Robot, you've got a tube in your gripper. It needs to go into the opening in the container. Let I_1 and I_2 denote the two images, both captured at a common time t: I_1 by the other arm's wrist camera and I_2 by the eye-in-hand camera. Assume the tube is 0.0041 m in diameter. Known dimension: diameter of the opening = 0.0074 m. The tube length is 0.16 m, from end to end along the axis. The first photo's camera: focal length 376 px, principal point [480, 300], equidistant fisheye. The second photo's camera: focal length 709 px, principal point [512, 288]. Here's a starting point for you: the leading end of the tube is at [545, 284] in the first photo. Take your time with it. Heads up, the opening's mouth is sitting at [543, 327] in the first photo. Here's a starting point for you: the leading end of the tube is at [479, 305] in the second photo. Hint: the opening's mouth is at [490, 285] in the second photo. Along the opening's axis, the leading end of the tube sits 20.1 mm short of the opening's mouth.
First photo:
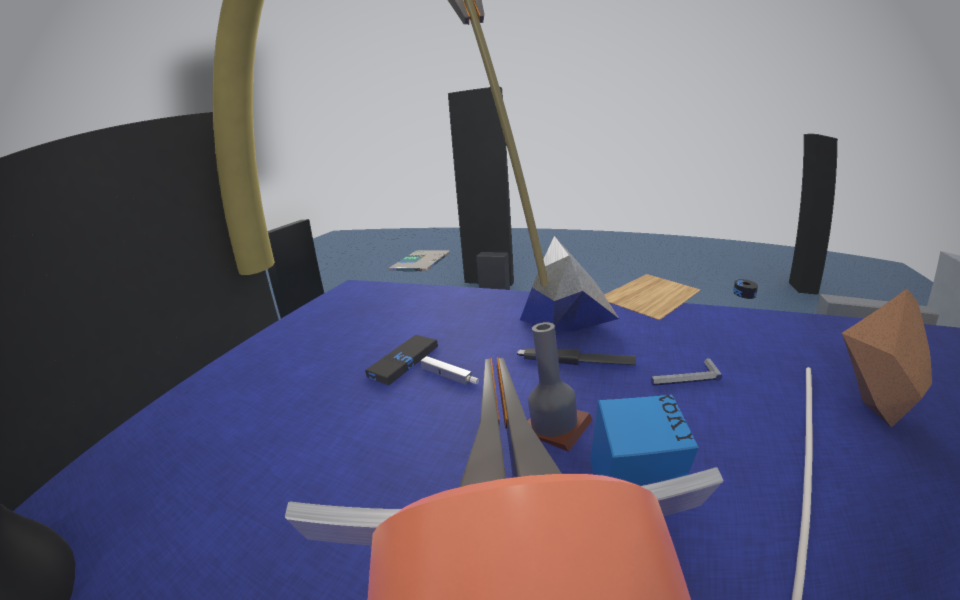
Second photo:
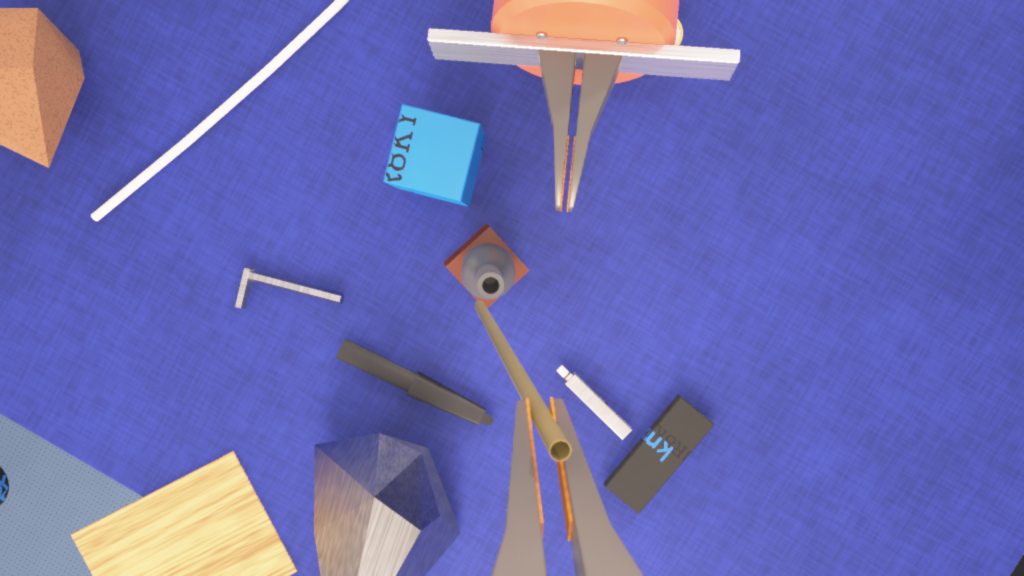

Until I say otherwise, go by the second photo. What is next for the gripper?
Tilt the tube's rear end 5° to the left, pivoting on its tip. Shift the tube 5.1 mm to the right and 5.1 mm toward the top of the picture. Then slide it straight in.
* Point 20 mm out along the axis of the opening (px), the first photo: [538, 289]
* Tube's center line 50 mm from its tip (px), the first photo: [521, 186]
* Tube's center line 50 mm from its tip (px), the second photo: [493, 330]
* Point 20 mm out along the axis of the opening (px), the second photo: [492, 292]
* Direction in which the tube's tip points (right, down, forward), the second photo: [-0.14, -0.14, 0.98]
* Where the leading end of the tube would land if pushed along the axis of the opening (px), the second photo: [478, 297]
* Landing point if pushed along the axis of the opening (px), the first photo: [549, 321]

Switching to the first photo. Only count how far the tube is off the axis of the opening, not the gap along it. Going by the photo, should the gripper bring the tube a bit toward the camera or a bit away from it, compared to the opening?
A bit toward the camera, 6.2 mm.

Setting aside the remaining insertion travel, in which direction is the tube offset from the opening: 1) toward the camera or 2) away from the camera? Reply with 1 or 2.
2

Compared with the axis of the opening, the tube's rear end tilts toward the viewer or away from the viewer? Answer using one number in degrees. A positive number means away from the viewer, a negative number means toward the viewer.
-2
